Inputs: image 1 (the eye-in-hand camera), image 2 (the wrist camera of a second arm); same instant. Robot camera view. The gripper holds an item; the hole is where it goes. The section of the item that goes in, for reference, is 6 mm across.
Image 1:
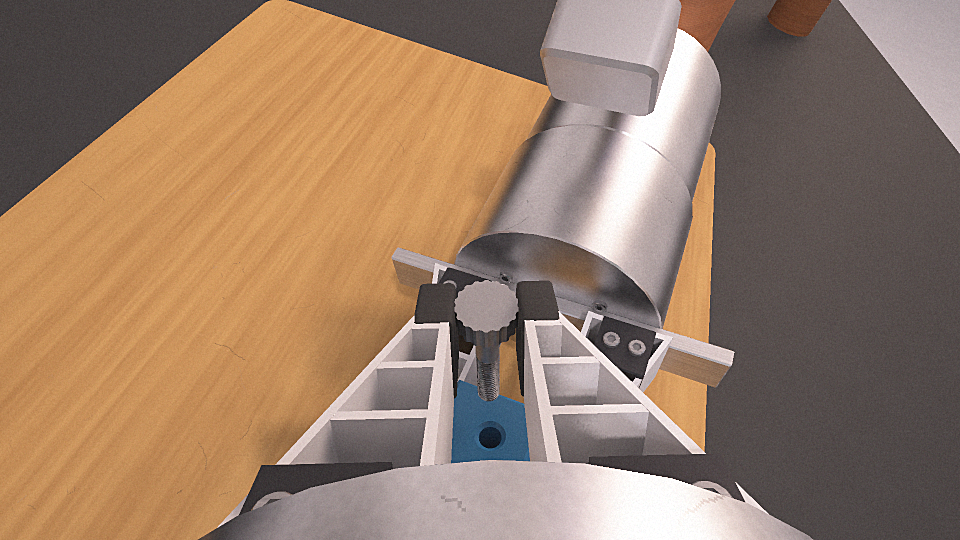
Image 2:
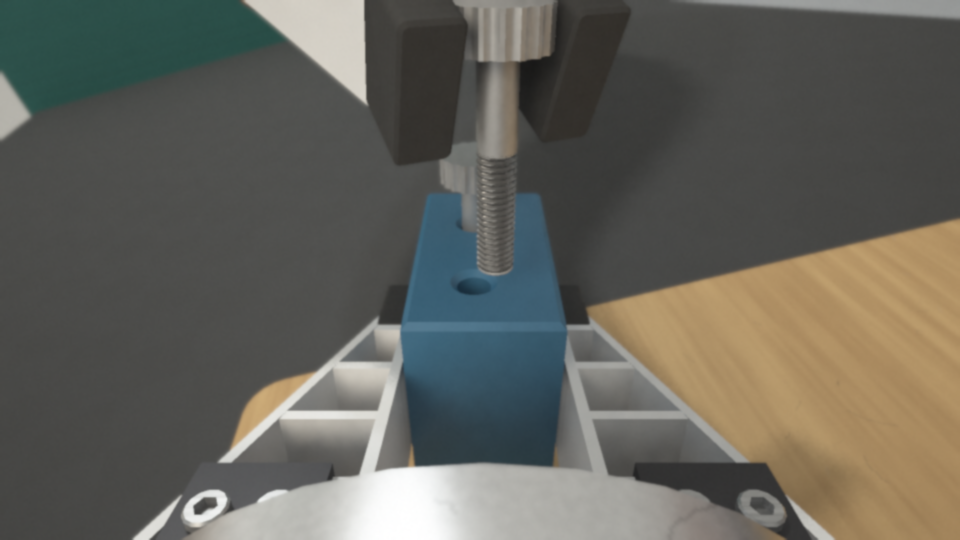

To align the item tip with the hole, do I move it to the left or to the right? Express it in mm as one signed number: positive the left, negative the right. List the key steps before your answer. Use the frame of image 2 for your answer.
Tip at (495, 266), hole at (473, 281)
Gap along the axis ≈ 8.2 mm
Pushed straight in, it lands at (494, 307)
Its miss has a component of 20.7 px to the right
Scale that way ≈ 5.67 px/mm
Offset = 20.7 / 5.67 = 3.7 mm
Answer: 3.7

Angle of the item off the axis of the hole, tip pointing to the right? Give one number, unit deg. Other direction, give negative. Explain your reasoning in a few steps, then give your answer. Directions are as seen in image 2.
Tip at (495, 266)
30 mm back along its center line: (497, 73)
If it were straight, that would be at (497, 73)
The difference has a component of 0.0 px to the right
At about 7.59 px/mm, that's 0.0 / 7.59 = 0.0 mm
Its rear end leans asin(0.0 / 30) = 0° that way
Answer: 0

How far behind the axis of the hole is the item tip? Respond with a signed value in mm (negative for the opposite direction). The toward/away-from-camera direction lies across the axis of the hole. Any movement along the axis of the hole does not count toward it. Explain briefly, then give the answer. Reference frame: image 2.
Image 2: tip at (495, 266), hole at (473, 281)
Image 1: tip at (488, 392), hole at (490, 435)
Let g be the gap along the axis, d the offset away from image 2's camera, and s the offset to the right in image 2
s ≈ 3.6 mm
In image 2 it looks 2.4 mm out along the axis: 0.83 g + 0.55 d - 0.01 s = 2.4
In image 1 it looks 11.4 mm out along the axis: 0.41 g - 0.83 d + 0.37 s = 11.4
Solving: g = 8.3 mm, d = -8.0 mm
Answer: -8.0
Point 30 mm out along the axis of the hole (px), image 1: (488, 379)
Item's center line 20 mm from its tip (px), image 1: (487, 351)
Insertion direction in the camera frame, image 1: [0.02, 0.65, 0.76]
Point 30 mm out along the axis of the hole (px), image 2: (471, 117)
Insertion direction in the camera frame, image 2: [0.00, 0.84, 0.55]
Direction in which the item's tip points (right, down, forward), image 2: [0.00, 0.84, 0.55]
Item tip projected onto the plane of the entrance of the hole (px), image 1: (489, 406)
